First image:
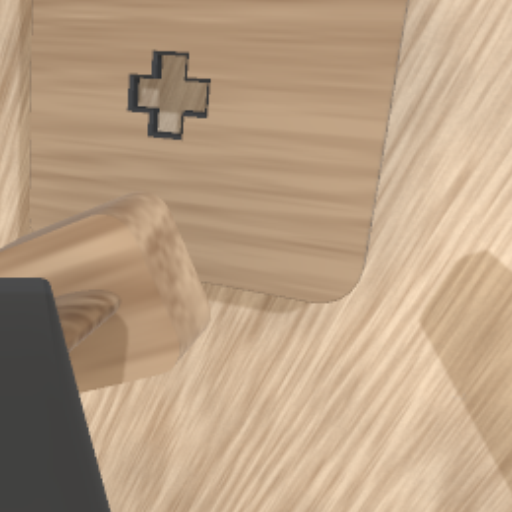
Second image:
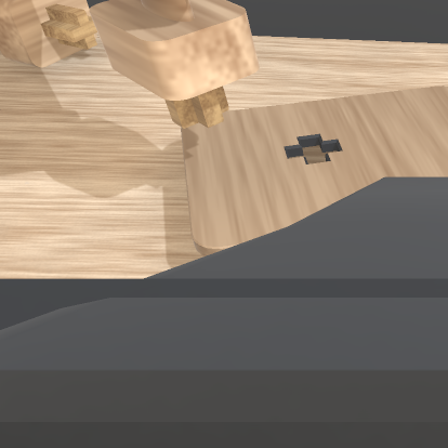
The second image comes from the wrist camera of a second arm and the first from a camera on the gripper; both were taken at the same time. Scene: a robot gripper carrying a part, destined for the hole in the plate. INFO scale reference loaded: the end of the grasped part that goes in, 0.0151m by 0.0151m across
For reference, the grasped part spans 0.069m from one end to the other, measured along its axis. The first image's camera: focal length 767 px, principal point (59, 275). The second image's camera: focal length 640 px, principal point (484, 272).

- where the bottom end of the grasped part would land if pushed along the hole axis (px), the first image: (168, 238)
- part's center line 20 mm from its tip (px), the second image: (180, 49)

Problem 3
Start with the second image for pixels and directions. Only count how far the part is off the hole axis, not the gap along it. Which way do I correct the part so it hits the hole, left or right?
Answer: right

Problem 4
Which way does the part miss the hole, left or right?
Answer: left
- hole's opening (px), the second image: (313, 148)

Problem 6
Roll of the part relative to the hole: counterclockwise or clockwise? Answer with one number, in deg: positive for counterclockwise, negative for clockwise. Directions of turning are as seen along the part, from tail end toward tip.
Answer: 28

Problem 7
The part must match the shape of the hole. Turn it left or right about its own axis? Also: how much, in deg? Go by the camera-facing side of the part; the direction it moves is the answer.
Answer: 28° left
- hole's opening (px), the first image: (167, 95)
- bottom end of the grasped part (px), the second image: (202, 116)
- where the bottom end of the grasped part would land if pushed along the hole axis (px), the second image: (215, 166)
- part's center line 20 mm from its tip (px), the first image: (92, 293)

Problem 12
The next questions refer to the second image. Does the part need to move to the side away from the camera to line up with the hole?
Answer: Yes

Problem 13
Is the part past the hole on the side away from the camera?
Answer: No
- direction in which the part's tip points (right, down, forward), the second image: [0.00, 0.74, 0.67]
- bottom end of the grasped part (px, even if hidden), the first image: (137, 259)
